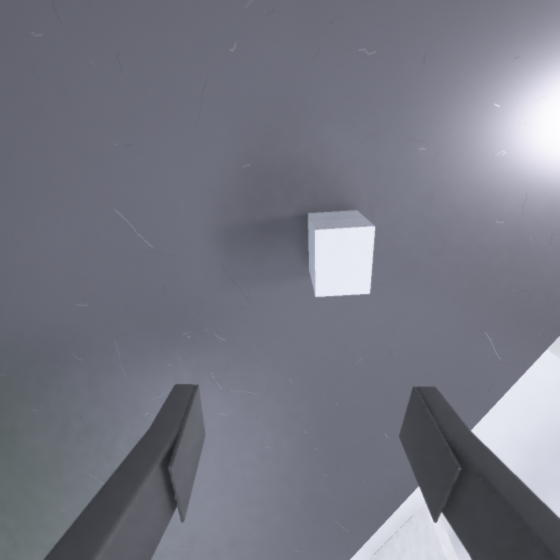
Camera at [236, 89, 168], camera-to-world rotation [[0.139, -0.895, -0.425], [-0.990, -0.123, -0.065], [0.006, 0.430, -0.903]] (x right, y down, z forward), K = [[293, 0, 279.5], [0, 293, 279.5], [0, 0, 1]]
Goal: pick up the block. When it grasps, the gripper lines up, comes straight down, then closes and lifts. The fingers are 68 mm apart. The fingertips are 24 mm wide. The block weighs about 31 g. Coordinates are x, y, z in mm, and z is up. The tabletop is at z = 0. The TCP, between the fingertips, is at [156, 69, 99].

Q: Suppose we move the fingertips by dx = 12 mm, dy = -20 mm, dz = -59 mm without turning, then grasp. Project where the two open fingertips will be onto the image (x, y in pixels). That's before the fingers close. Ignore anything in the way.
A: [271, 299] and [405, 301]

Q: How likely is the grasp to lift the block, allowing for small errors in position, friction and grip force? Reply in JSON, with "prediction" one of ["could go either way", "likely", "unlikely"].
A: {"prediction": "unlikely"}
